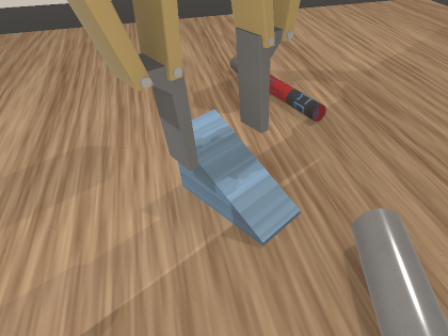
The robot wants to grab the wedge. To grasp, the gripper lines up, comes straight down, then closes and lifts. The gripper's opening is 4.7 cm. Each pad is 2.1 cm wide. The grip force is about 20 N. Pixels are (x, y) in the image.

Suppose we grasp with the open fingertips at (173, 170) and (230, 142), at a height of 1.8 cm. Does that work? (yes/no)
yes
